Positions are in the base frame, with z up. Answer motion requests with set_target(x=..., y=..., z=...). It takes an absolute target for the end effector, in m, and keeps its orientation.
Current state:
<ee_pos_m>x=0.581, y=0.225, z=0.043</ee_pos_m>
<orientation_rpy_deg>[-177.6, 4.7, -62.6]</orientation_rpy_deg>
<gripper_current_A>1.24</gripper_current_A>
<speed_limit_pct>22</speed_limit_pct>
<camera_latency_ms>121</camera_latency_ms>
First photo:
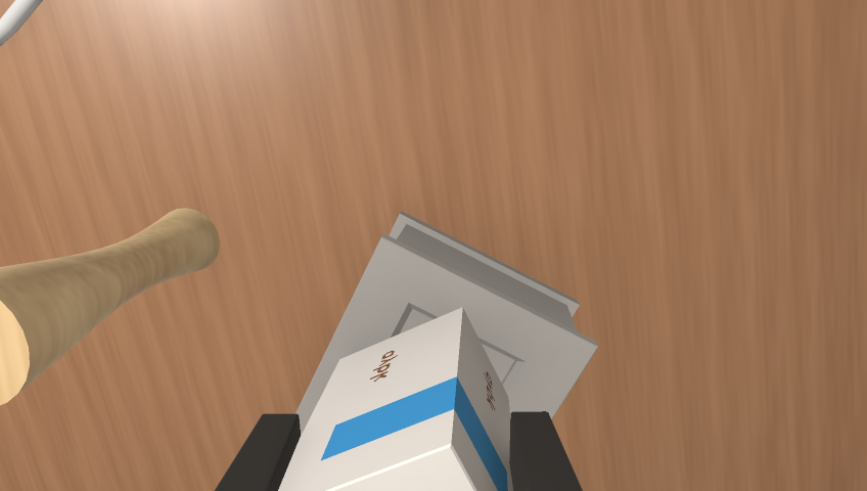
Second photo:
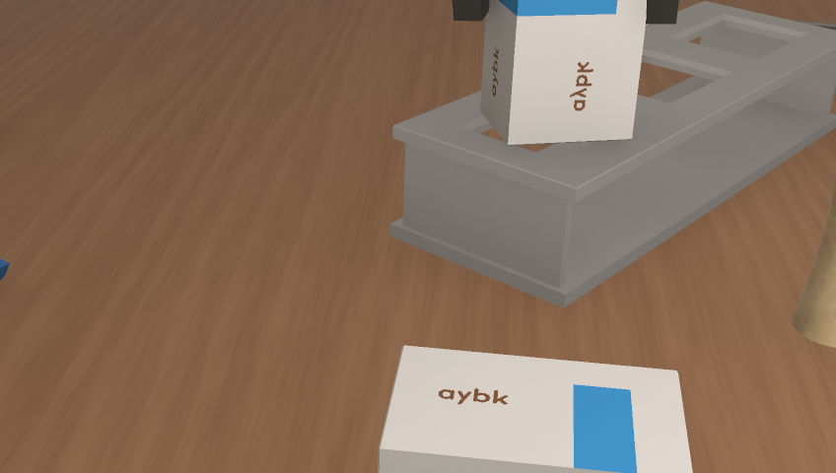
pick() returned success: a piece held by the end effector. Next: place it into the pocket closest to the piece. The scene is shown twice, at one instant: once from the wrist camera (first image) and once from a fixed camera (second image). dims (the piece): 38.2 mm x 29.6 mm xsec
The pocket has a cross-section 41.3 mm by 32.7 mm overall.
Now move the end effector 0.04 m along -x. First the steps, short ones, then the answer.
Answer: Now at x=0.581, y=0.225, z=0.043
Move by x=-0.040, y=0.000, z=0.000
x: 0.581 - 0.040 = 0.541
y: 0.225 + 0.000 = 0.225
z: 0.043 + 0.000 = 0.043
So: set_target(x=0.541, y=0.225, z=0.043)
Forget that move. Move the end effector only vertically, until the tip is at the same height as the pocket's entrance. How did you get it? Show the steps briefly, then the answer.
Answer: Now at x=0.581, y=0.225, z=0.043
Move by x=0.000, y=0.000, z=-0.002
x: 0.581 + 0.000 = 0.581
y: 0.225 + 0.000 = 0.225
z: 0.043 - 0.002 = 0.041
So: set_target(x=0.581, y=0.225, z=0.041)
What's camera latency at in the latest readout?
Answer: 121 ms
